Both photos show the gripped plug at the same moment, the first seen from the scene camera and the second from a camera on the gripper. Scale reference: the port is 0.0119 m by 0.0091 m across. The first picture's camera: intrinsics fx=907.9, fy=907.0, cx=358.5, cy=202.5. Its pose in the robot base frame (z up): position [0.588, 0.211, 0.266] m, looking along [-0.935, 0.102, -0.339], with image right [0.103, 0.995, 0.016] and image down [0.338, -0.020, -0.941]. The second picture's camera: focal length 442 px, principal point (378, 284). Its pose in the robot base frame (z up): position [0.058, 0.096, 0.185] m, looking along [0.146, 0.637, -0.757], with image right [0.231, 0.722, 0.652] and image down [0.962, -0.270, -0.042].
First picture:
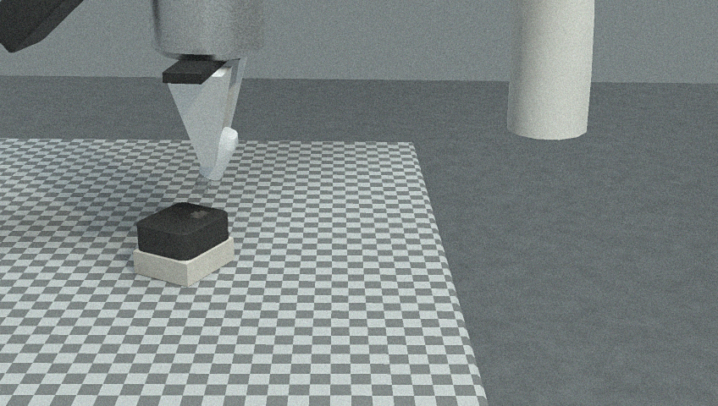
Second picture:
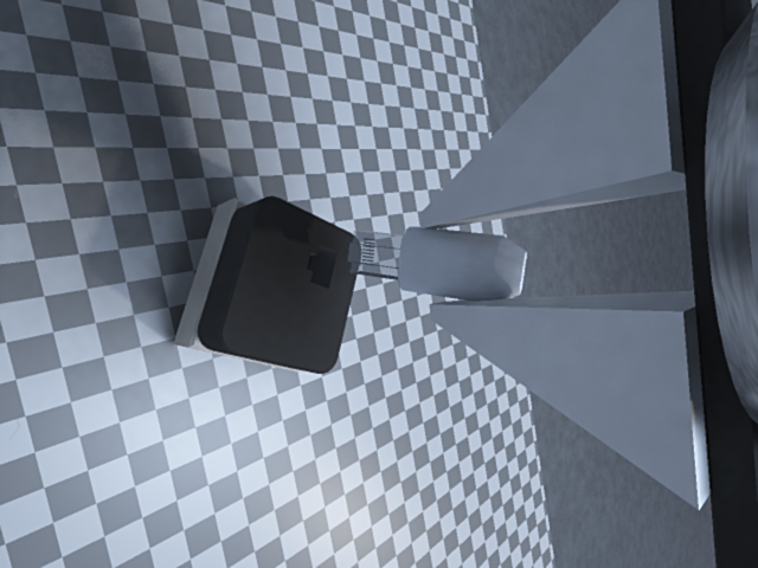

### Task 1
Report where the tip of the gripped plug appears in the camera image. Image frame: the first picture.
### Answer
(202, 189)

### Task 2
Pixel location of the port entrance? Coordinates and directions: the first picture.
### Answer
(200, 214)

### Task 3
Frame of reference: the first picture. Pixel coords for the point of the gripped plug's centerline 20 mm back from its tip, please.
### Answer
(214, 165)

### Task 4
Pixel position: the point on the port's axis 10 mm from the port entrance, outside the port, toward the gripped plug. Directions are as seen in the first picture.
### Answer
(199, 198)

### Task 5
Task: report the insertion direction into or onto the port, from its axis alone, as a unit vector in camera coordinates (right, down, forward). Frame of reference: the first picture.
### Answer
[-0.02, 0.94, 0.34]

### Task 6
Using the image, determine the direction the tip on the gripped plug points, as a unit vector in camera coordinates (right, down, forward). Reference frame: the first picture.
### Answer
[-0.44, 0.72, 0.53]

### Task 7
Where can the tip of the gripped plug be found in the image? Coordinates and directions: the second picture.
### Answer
(356, 251)

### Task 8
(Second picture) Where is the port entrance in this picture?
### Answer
(324, 266)

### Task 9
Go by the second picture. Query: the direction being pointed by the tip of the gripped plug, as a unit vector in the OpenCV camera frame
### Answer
[-0.92, -0.14, 0.35]

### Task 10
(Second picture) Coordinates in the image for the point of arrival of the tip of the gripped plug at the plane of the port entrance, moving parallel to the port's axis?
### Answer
(326, 256)

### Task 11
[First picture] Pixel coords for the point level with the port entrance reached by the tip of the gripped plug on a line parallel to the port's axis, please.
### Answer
(203, 212)

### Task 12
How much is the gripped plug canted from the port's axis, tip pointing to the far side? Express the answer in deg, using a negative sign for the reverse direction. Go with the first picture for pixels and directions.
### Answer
21

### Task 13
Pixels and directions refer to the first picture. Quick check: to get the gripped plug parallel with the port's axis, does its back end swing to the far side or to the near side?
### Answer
Far side

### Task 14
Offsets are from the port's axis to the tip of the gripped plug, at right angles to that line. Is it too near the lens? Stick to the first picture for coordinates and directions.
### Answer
No

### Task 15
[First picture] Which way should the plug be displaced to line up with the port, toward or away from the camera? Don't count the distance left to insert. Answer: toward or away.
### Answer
toward

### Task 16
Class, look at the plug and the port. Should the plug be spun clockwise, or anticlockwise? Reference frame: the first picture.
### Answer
clockwise

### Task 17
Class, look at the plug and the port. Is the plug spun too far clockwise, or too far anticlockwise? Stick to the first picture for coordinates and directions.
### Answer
anticlockwise
